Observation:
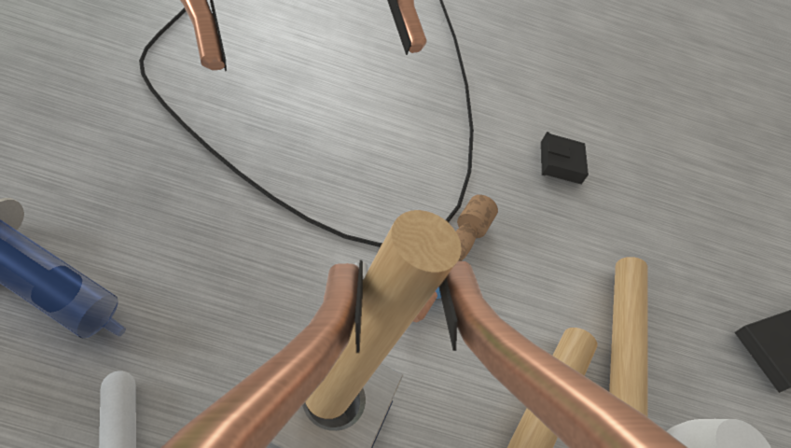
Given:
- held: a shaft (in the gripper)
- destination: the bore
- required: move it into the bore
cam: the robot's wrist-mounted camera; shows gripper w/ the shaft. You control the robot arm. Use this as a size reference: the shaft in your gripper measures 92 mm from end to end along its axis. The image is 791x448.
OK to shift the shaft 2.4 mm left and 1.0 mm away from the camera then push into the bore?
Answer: No. That move goes the wrong way. Tilt the shaft's back end 5.5° left, pivoting on its lower end. Move the shaft 2.4 mm right and 1.0 mm away from the camera. Then slide it straight in.
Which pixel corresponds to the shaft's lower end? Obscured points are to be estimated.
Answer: (327, 395)
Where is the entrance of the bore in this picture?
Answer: (334, 398)
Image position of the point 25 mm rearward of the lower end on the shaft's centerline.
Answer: (346, 365)
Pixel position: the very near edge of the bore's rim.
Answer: (324, 424)
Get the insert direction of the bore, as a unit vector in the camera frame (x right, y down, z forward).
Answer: [-0.22, 0.59, 0.78]
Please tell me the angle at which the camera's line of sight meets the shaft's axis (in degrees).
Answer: 23.4
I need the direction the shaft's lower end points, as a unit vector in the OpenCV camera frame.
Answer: [-0.32, 0.57, 0.76]
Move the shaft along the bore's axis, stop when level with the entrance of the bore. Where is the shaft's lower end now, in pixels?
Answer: (326, 398)
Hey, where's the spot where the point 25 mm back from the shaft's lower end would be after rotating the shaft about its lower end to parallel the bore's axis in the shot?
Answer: (338, 364)
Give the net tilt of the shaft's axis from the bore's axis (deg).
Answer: 5.6
